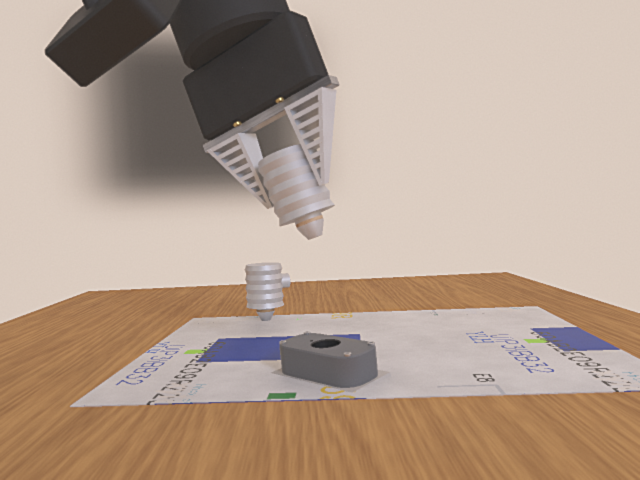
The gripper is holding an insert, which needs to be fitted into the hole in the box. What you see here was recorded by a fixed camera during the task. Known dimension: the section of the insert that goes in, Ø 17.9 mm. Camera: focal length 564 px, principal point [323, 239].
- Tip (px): [315, 237]
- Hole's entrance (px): [325, 343]
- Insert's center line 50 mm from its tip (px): [287, 163]
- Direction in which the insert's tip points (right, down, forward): [0.35, 0.93, -0.02]
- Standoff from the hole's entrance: 70.0 mm
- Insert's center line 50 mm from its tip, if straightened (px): [307, 157]
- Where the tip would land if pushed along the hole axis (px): [325, 345]
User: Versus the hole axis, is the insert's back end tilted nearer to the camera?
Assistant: No
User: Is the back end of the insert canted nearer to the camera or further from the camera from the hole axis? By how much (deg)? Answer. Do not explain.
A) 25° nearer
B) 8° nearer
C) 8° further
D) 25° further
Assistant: C
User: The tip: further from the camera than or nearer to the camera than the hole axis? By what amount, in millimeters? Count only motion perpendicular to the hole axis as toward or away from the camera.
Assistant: Can't tell exactly from this view: probably between 12.0 mm nearer and 2.0 mm nearer. A closer look or another angle would help.
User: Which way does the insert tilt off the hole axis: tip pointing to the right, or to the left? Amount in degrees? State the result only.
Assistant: Right, 15°
